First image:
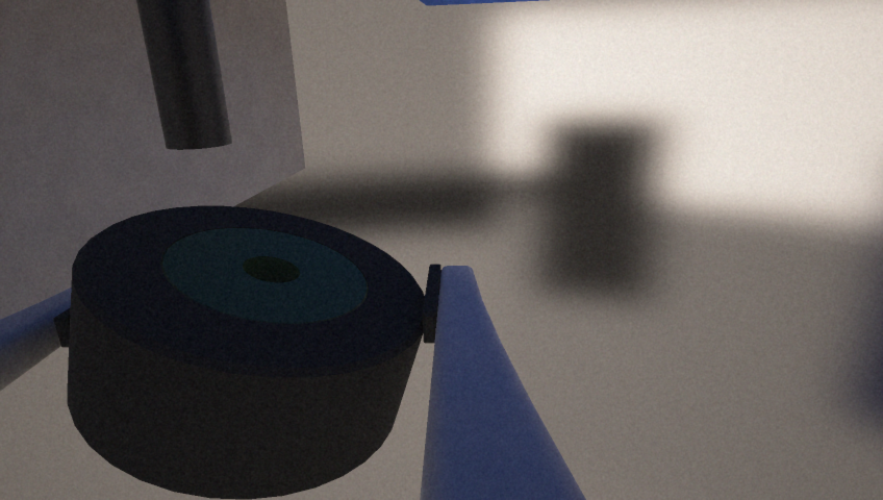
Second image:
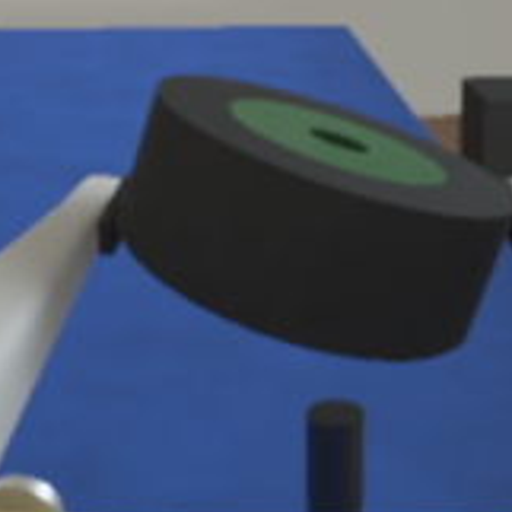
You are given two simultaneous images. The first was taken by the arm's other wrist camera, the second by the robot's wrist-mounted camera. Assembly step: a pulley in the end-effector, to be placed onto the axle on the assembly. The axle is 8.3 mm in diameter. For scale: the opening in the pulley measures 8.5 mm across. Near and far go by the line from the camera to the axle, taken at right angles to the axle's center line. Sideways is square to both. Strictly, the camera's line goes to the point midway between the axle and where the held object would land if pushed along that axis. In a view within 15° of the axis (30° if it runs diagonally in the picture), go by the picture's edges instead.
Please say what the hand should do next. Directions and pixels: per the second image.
Tilt the pulley's rear end 18 degrees left, pivoting on its leading end. Shift the pulley 5.9 mm right and 3.7 mm toward the camera. Then guide it straight on.

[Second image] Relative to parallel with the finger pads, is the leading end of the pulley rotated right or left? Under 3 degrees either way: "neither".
Left

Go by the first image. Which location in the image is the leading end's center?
(271, 269)

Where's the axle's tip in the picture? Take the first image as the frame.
(199, 144)

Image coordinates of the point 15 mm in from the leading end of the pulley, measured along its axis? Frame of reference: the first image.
(256, 349)

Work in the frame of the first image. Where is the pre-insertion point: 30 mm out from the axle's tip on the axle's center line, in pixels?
(235, 342)

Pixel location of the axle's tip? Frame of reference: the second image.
(335, 412)

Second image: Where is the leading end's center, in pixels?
(292, 274)

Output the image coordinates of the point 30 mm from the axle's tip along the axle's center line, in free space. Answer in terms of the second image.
(336, 210)

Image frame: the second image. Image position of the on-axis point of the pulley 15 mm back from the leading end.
(327, 173)

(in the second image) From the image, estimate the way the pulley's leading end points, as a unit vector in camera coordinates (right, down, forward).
[-0.31, 0.94, 0.12]

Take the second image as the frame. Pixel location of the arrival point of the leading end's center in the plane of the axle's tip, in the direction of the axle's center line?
(293, 400)

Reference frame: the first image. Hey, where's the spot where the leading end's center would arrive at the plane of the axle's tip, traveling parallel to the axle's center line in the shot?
(252, 139)

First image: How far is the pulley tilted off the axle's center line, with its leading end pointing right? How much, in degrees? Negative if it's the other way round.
16

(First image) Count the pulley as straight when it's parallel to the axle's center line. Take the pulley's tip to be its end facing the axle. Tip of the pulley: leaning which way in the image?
Right
